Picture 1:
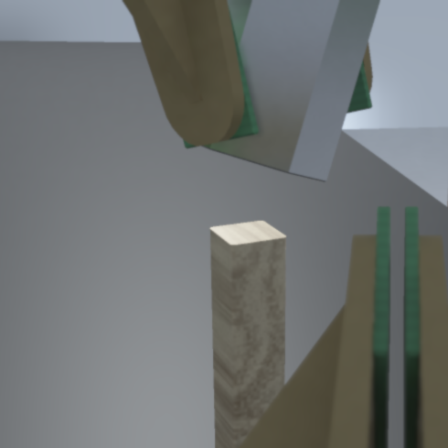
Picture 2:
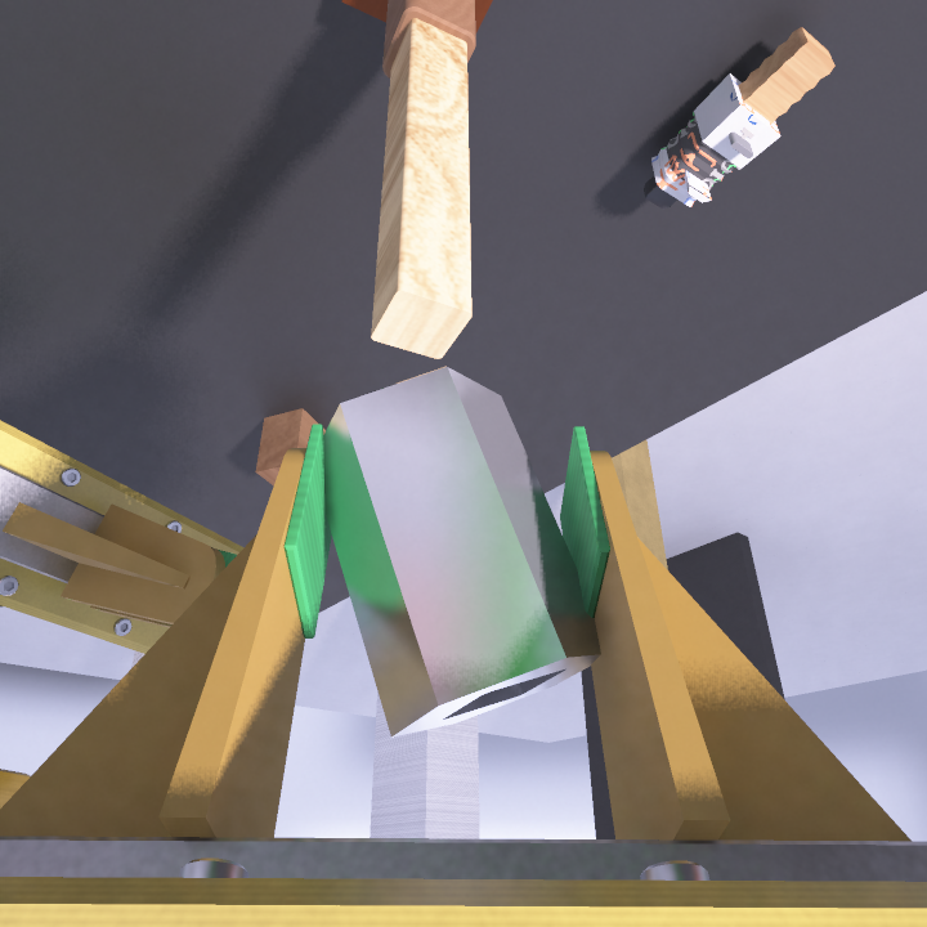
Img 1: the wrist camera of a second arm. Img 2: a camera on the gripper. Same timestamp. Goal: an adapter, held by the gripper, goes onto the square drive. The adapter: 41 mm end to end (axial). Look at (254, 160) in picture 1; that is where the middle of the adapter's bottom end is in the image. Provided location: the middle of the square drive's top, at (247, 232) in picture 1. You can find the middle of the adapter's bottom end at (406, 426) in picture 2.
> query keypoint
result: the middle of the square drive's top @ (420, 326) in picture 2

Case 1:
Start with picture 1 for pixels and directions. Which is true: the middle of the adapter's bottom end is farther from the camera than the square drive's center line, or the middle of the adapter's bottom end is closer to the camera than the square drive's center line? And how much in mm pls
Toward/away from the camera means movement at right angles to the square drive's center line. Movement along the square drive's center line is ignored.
4 mm closer
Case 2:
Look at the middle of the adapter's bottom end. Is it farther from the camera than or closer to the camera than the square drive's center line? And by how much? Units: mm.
4 mm closer
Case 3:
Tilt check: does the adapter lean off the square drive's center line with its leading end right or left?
Left
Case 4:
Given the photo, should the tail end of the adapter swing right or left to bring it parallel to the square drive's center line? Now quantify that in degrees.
16 degrees left
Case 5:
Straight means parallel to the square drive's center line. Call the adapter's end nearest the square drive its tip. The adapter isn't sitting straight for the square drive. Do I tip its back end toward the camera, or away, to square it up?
Toward
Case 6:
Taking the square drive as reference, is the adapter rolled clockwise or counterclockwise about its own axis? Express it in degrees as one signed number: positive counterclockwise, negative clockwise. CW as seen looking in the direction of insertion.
1
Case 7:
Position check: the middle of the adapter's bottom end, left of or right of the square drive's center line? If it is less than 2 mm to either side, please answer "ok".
ok
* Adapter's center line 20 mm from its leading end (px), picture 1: (281, 65)
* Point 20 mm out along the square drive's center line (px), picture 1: (247, 140)
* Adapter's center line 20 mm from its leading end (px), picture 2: (449, 545)
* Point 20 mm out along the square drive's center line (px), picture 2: (417, 432)
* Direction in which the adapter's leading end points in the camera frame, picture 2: [-0.33, -0.85, 0.41]
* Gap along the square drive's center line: 17 mm
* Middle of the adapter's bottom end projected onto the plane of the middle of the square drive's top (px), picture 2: (409, 341)
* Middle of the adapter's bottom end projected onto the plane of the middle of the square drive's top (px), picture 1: (254, 238)
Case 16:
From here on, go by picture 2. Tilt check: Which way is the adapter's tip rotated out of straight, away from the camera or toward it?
The tip is rotated 4° toward the camera.
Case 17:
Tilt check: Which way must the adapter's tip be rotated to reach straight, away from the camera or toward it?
The tip must be rotated 4° away from the camera.
